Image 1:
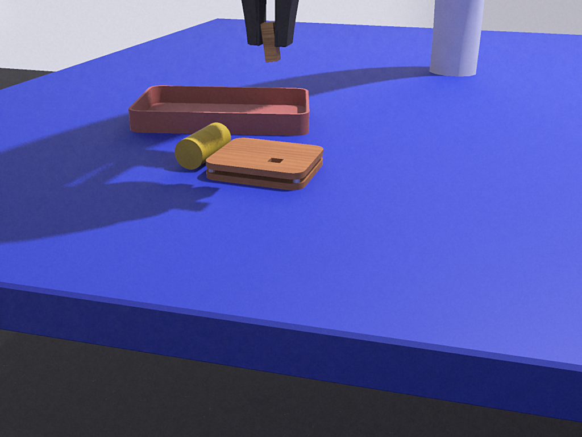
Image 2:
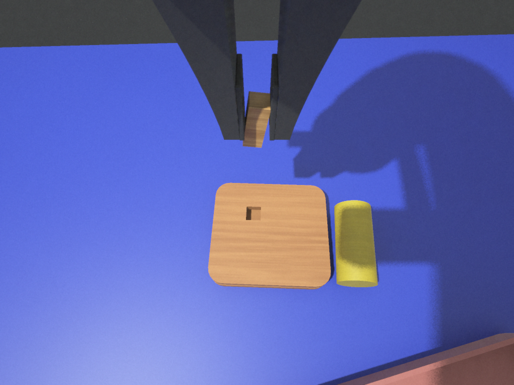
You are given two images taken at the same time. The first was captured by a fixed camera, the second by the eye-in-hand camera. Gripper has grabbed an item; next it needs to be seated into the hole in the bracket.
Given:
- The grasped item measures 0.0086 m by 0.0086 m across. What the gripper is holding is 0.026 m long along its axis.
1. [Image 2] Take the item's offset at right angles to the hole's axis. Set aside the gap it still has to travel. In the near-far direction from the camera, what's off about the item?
It's too far from the camera.
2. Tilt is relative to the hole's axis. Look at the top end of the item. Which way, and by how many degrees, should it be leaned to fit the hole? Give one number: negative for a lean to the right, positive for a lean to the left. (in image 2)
+8°
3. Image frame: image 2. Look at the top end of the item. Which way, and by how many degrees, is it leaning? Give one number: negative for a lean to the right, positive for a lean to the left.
-8°
